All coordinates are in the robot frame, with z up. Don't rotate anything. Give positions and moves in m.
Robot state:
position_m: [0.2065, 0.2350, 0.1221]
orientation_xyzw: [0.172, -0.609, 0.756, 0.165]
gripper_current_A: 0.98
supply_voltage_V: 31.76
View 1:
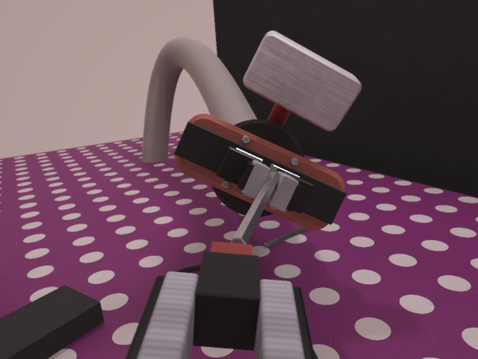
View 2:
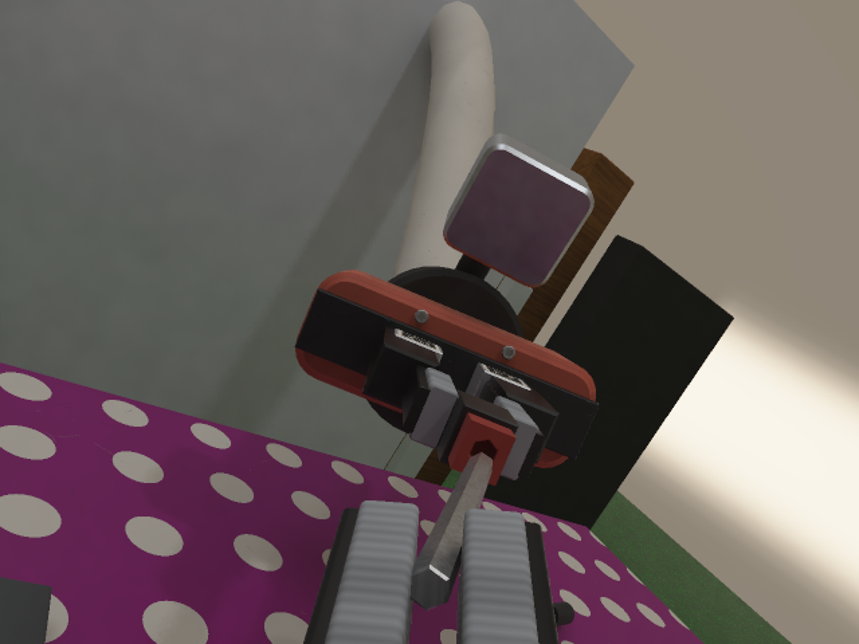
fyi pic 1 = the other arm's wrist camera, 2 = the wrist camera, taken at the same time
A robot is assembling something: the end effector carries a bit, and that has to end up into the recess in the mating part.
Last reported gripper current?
0.98 A
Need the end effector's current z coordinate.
0.1221
